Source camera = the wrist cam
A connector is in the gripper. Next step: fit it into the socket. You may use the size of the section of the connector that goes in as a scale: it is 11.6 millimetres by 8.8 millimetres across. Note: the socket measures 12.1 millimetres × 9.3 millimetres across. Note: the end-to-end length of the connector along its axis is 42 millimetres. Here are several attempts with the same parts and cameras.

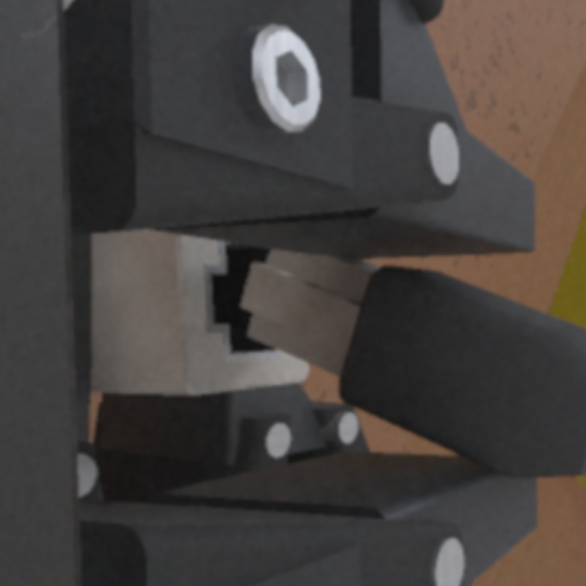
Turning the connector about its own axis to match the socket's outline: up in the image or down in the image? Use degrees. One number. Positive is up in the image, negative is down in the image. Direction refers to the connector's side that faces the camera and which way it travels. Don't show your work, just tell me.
-2.0

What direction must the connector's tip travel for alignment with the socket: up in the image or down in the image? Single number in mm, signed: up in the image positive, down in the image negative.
-1.3

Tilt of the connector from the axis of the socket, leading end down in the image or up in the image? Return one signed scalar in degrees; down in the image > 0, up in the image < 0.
-20.5
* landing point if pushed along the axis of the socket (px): (257, 287)

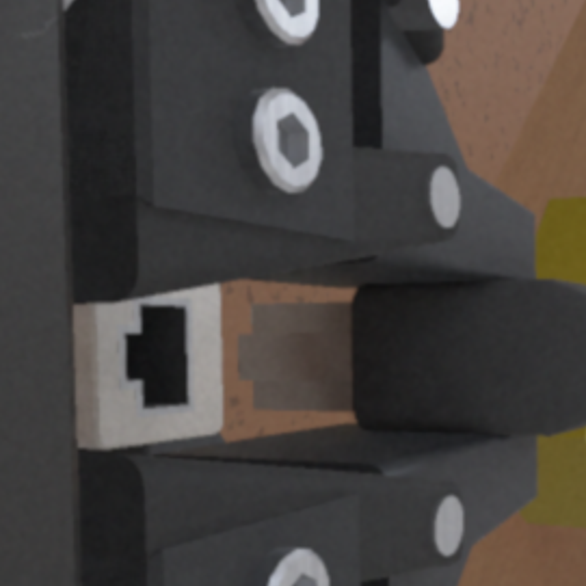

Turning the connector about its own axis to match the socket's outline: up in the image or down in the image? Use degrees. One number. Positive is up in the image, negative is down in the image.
0.0

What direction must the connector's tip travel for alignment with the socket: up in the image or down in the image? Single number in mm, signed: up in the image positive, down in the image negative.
0.0

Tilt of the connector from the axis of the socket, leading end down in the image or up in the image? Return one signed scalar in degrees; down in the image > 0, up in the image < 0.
0.0
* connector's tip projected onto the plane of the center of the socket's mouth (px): (164, 356)

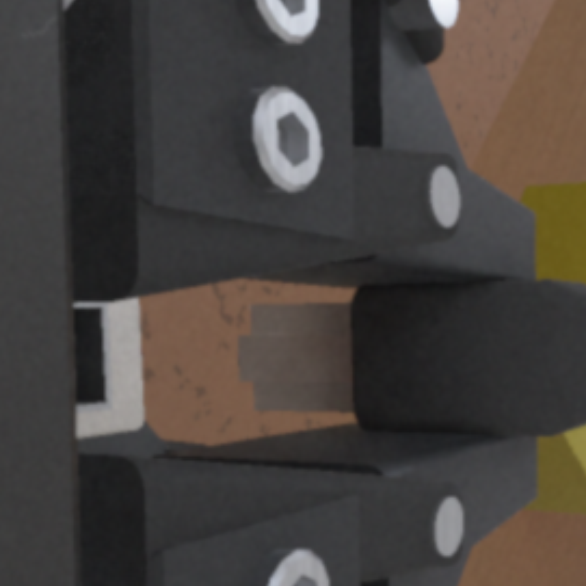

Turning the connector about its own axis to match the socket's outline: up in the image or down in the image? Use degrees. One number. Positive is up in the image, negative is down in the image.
0.0

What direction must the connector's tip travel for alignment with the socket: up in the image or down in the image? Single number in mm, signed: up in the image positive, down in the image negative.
0.0

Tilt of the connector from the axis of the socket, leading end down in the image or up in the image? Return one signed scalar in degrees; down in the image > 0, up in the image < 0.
+0.1
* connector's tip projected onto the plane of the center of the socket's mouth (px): (79, 356)

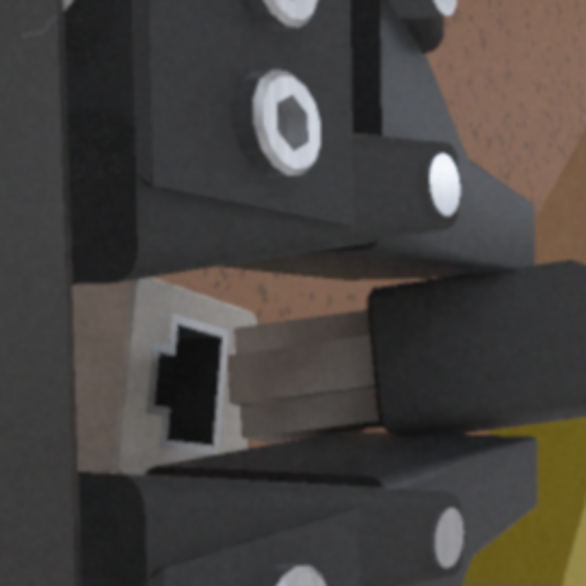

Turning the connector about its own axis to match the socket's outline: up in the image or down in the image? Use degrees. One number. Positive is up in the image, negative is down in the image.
+1.6

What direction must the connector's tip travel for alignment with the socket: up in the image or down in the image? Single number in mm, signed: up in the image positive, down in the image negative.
+0.2

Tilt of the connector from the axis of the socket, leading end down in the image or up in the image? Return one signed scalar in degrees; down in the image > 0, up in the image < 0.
+6.6
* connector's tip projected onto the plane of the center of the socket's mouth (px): (207, 388)

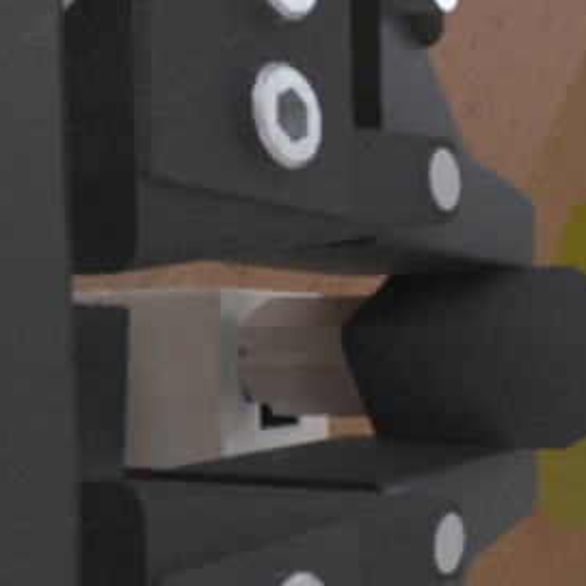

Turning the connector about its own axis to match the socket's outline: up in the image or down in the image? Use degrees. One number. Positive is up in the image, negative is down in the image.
+31.1

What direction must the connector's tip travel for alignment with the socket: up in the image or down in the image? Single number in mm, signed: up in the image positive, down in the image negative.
-2.4

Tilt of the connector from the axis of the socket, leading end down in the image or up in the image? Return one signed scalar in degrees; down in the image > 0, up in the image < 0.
0.0
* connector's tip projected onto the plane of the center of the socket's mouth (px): (255, 356)

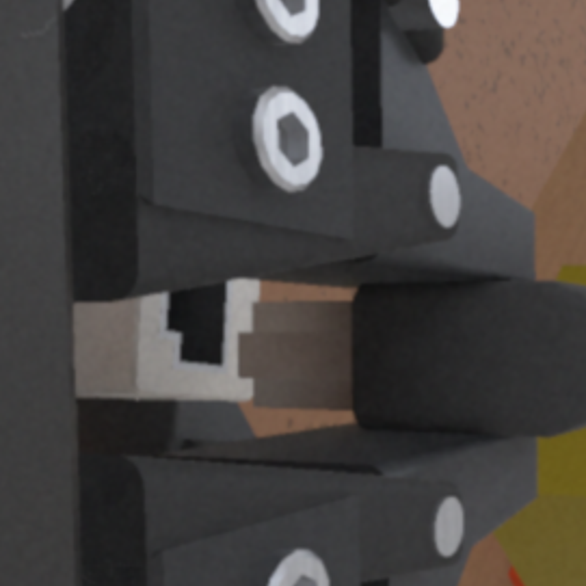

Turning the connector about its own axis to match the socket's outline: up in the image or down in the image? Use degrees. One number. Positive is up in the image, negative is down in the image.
+6.1

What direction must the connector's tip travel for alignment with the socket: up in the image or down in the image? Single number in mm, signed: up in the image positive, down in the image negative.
+4.8

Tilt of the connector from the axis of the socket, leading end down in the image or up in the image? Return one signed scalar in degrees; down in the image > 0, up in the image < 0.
-0.6
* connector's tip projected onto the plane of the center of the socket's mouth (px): (192, 354)

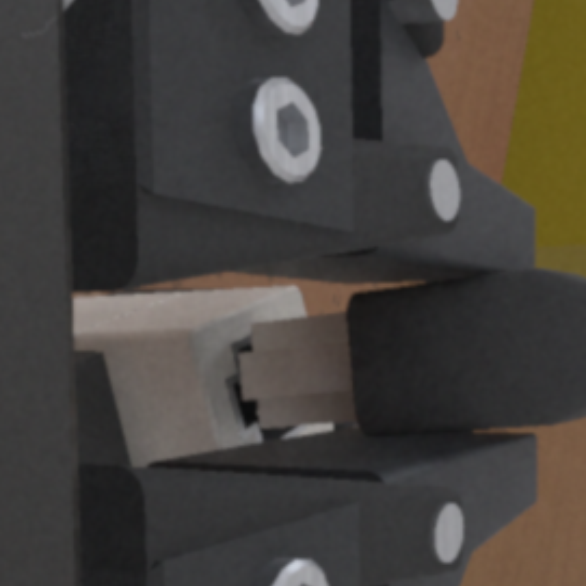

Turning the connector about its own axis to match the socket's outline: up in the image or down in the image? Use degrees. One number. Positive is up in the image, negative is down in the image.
-17.9

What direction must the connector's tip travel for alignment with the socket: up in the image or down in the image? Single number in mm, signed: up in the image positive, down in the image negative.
-1.6

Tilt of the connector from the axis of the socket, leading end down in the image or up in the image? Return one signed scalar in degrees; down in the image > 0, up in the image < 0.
+3.8
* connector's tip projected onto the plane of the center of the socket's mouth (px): (262, 375)

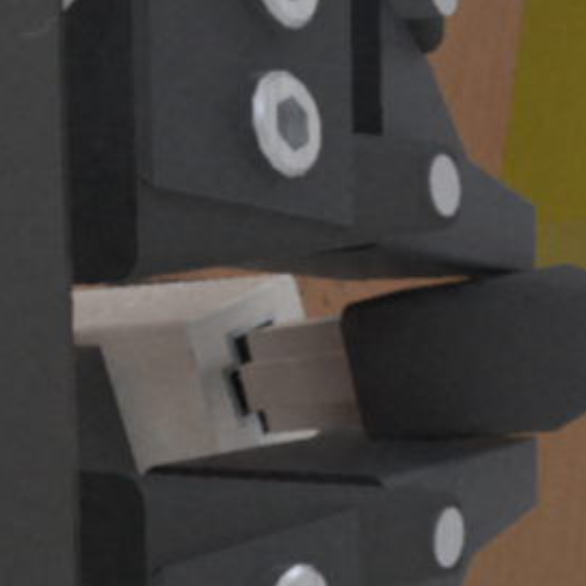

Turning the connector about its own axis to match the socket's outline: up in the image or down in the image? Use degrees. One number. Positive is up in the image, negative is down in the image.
-8.8

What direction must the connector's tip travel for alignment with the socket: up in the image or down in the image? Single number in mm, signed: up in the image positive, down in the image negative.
0.0

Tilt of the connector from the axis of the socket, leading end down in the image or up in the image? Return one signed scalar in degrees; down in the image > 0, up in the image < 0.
+3.6
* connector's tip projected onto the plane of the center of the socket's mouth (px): (256, 377)
